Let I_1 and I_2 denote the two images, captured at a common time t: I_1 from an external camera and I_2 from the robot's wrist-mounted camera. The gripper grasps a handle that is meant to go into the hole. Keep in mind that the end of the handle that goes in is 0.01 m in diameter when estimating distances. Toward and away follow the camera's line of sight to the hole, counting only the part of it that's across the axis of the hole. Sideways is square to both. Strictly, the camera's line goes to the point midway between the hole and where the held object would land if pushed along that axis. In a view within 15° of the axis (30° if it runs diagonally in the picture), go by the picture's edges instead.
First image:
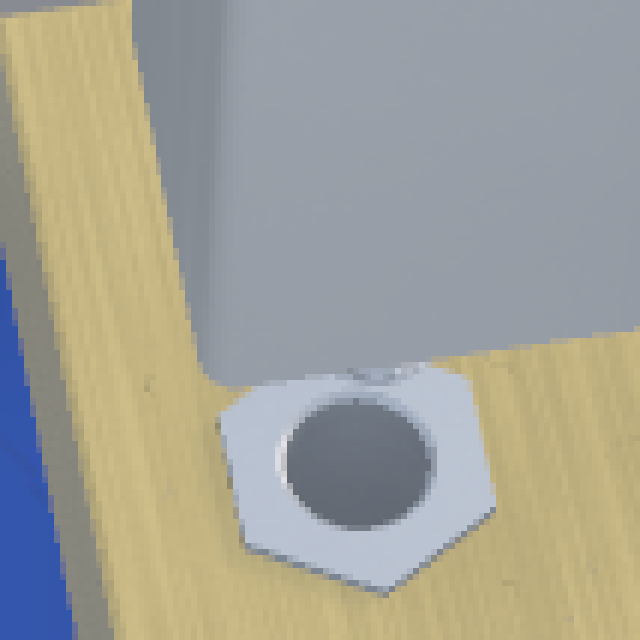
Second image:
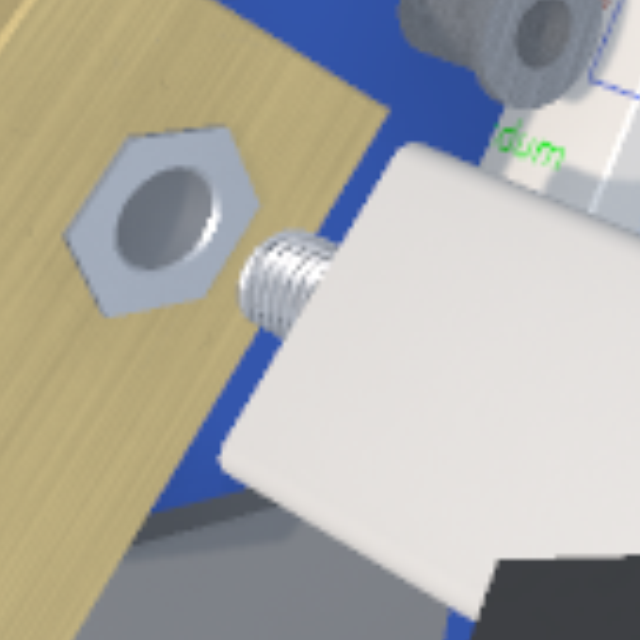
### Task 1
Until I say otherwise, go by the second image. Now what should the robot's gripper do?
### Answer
It's lined up and straight, so push it straight in.

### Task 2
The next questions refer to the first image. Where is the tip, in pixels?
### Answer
[372, 328]

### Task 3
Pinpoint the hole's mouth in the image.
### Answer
[357, 459]

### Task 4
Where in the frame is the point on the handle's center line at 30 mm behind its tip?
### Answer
[398, 91]

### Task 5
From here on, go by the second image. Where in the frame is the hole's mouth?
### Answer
[168, 220]

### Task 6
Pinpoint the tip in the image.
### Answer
[279, 276]

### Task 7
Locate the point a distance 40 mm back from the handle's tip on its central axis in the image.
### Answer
[560, 416]

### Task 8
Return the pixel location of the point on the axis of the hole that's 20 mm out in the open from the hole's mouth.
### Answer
[286, 279]

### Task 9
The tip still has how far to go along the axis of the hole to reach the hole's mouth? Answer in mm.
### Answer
18.9 mm

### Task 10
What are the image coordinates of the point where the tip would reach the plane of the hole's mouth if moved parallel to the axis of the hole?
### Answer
[168, 220]

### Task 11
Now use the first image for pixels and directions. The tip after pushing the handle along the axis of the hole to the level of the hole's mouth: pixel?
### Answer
[357, 459]

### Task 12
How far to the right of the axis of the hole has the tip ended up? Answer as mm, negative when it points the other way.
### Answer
0.0
